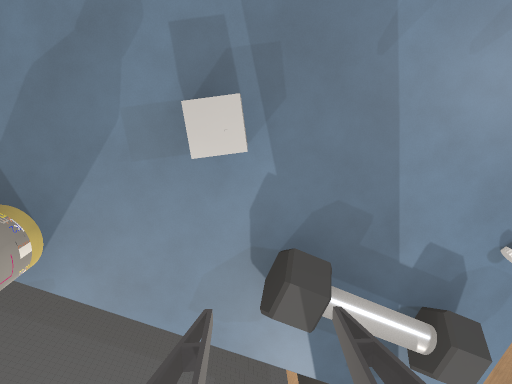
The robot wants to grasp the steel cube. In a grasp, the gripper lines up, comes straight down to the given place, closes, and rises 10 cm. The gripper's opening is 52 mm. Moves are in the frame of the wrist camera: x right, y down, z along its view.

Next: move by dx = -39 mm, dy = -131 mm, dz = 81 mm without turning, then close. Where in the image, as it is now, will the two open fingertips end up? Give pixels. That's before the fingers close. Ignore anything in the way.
(169, 76) and (247, 76)

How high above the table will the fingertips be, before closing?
16 mm

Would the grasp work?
No.
